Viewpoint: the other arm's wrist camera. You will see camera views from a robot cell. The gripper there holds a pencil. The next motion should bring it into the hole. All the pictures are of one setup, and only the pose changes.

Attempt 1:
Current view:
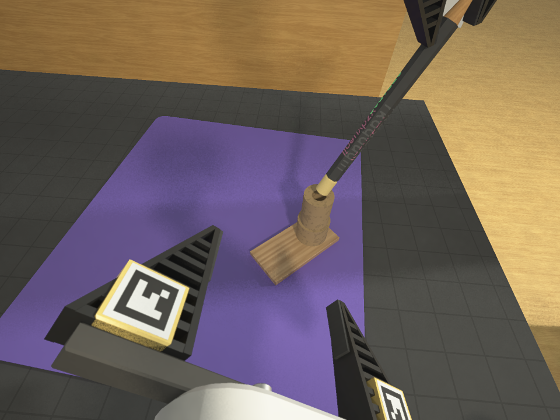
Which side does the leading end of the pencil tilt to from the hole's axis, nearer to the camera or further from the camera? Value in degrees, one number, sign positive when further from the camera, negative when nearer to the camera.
-18
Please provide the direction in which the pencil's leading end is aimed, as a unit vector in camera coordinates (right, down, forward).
[-0.47, 0.69, 0.55]
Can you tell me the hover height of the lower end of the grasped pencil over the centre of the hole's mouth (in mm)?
4.9

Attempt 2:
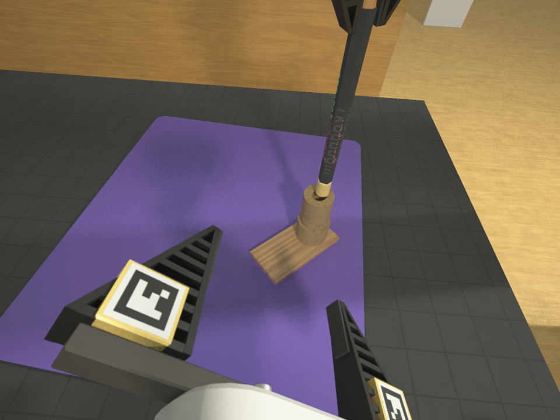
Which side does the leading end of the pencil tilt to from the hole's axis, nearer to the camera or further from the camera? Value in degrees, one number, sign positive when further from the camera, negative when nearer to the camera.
0
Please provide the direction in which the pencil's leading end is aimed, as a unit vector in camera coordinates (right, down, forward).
[-0.04, 0.63, 0.78]
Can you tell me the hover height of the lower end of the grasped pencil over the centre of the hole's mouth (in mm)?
0.9

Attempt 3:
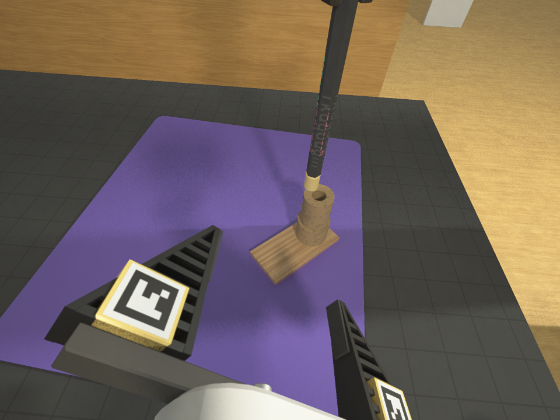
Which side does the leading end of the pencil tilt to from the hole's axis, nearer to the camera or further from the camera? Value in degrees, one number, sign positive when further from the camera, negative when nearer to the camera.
+1
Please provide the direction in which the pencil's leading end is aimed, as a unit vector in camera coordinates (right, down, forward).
[-0.04, 0.61, 0.79]
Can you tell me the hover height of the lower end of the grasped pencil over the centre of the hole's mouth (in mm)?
11.3
